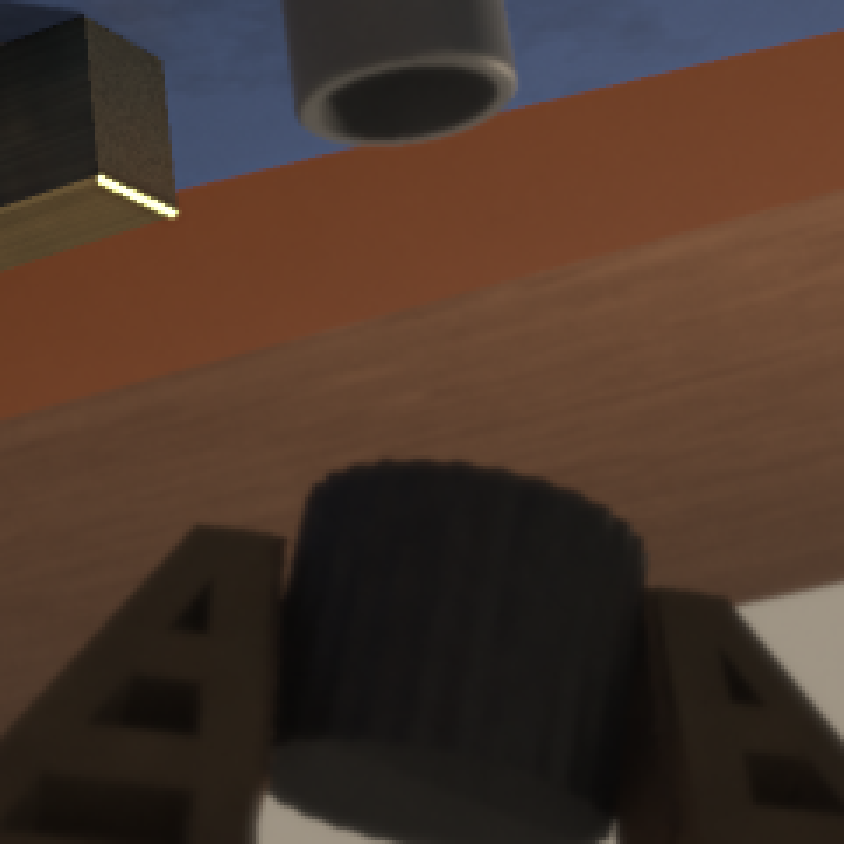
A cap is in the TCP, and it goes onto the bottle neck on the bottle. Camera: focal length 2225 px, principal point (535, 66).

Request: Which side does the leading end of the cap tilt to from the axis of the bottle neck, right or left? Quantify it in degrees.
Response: right, 18°

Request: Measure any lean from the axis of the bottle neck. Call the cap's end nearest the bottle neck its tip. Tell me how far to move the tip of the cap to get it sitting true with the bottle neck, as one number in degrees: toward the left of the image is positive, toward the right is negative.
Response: 18°

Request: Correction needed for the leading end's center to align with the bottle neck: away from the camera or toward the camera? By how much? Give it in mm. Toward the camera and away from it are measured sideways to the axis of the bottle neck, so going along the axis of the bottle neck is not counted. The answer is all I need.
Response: toward, 4.5 mm

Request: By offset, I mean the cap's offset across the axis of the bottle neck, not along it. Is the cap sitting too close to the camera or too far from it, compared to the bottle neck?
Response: Too far

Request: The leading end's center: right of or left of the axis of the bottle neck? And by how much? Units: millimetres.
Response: right, 0.3 mm

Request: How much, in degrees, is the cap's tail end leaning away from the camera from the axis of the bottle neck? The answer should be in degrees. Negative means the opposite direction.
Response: -11

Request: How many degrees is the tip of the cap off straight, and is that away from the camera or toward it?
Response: 11°, away from the camera
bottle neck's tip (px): (407, 103)
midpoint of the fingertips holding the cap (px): (449, 615)
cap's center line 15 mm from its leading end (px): (429, 793)
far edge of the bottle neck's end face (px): (413, 144)
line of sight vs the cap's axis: 68°
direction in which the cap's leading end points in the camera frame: [0.15, -0.82, 0.55]
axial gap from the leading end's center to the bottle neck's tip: 25.5 mm
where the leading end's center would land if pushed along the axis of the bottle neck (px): (416, 130)
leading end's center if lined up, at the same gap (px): (468, 518)
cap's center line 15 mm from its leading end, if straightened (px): (516, 802)
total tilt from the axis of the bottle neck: 21°
